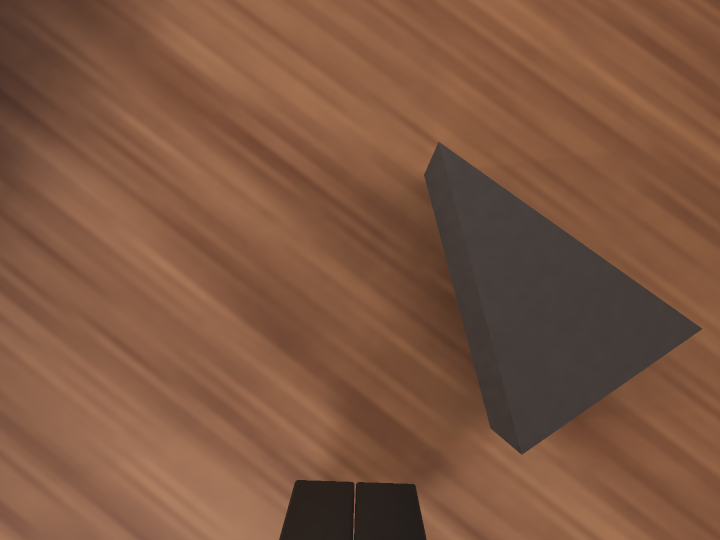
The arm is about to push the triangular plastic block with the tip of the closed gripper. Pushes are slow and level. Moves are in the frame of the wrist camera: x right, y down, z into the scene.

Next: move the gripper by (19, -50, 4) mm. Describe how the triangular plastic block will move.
It slides, and turns clockwise by about 15° (seen from above).
